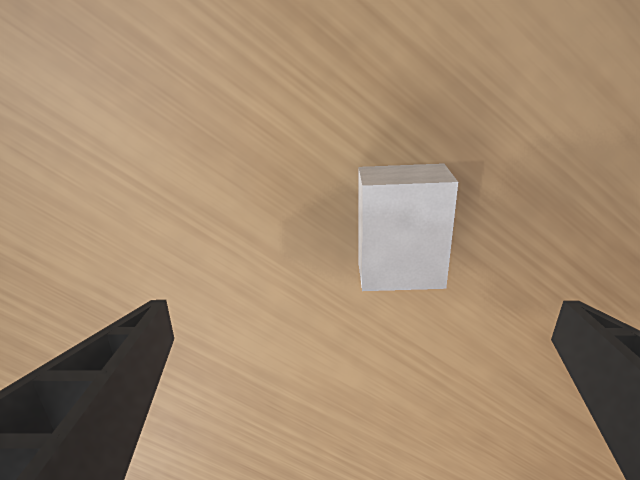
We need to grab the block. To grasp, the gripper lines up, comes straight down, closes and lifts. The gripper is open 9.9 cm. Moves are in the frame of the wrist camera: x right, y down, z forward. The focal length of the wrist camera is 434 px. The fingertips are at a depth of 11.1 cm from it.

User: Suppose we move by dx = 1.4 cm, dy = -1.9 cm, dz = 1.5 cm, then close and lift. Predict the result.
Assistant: The fingers miss it, and close on air.

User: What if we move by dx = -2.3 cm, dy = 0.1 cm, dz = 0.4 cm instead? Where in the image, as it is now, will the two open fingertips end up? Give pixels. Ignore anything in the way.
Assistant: (89, 321) and (461, 322)

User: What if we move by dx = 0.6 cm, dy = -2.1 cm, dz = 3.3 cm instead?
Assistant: (222, 240) and (521, 240)
